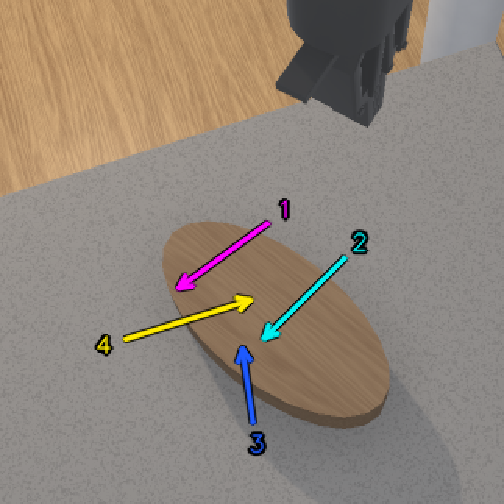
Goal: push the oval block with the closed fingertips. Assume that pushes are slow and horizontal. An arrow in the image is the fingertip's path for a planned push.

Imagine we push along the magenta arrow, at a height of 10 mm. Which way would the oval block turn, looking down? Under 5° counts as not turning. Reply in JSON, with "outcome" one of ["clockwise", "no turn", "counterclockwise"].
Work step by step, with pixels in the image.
The push goes from (267, 223) to (178, 288).
In the image, it goes mostly left.
The center of mass is at (274, 323).
The push's line passes above the center of mass.
Pushing left, above the center of mass, turns it counterclockwise.
Answer: {"outcome": "counterclockwise"}
